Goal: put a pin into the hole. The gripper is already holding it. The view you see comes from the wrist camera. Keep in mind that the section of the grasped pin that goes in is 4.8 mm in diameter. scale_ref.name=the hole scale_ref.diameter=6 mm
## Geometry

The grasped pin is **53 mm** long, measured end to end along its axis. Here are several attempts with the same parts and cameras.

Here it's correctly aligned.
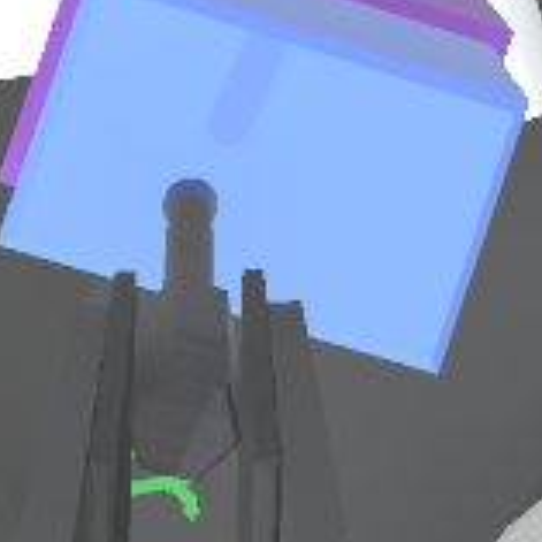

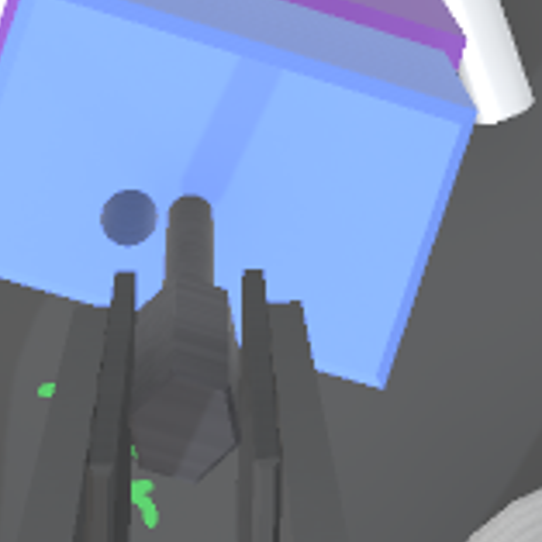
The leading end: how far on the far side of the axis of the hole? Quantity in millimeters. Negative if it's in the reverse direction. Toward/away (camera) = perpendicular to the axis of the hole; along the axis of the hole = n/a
-0.8

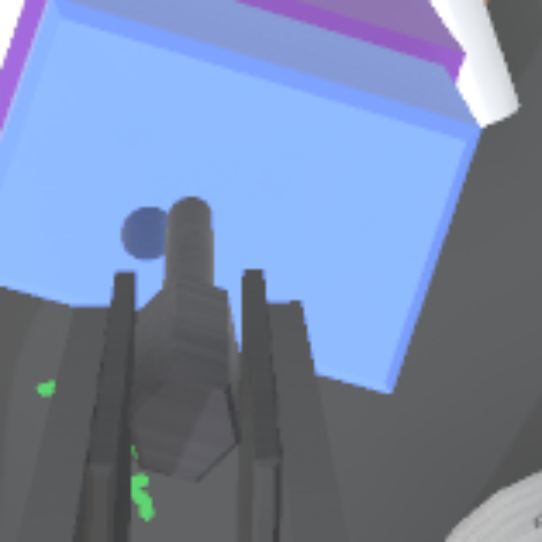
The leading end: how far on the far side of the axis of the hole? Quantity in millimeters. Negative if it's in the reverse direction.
-4.2
